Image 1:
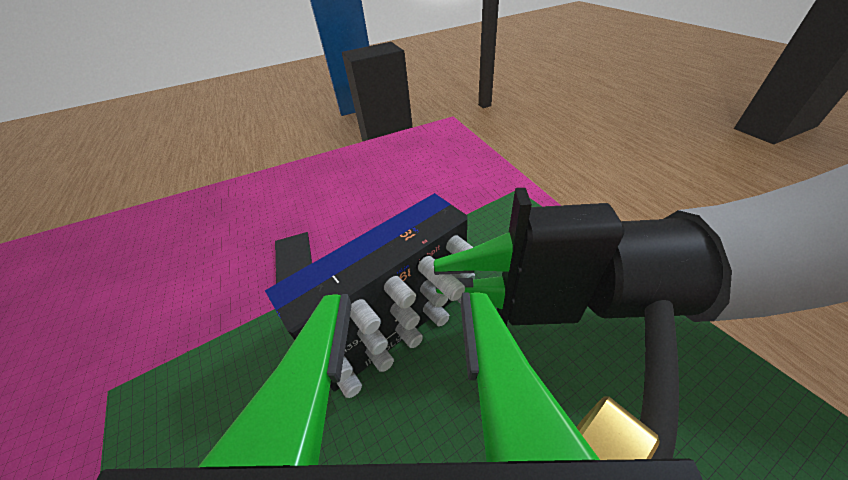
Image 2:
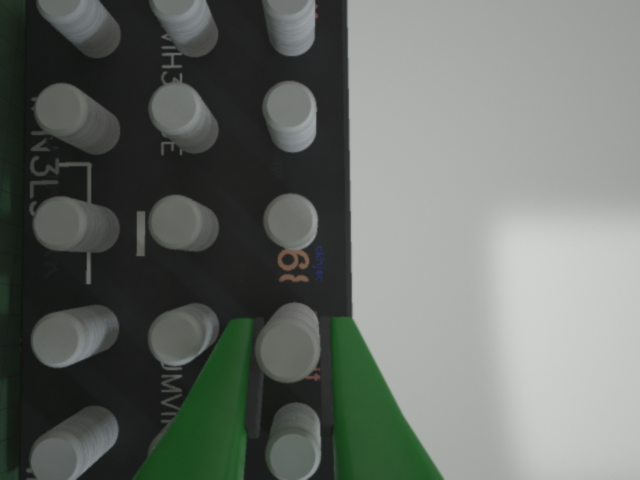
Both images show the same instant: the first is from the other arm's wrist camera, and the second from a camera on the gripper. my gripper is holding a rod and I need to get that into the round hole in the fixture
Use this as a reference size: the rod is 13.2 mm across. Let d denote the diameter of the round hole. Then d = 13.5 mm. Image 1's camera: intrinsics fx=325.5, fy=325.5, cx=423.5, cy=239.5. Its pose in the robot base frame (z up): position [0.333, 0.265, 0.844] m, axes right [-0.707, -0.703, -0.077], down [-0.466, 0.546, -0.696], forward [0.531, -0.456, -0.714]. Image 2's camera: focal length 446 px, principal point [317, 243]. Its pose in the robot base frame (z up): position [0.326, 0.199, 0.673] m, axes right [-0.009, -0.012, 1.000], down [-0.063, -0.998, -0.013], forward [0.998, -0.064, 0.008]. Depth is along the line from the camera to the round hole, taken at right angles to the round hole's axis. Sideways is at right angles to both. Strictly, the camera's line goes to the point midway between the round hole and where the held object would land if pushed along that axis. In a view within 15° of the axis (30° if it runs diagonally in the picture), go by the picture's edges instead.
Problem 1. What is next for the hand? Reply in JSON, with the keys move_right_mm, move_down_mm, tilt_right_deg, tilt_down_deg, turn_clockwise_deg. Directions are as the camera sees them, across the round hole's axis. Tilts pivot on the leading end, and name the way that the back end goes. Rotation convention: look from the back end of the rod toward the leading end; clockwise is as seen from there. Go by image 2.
{"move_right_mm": 0.0, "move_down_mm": 0.0, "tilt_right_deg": 0, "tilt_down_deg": 0, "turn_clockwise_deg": 0}
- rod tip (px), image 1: [424, 262]
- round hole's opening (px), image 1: [423, 262]
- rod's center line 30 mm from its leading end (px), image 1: [452, 288]
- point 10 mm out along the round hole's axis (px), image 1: [432, 270]
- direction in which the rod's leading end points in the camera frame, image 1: [-0.63, -0.52, 0.58]
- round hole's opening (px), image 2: [294, 325]
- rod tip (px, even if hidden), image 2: [295, 325]
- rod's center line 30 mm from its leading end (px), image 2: [288, 345]
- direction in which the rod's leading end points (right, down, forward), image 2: [-0.01, 0.05, 1.00]
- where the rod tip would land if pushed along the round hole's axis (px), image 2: [295, 325]
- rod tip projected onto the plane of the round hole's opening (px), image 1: [423, 262]

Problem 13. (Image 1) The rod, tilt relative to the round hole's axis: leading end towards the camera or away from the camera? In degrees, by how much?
0 deg
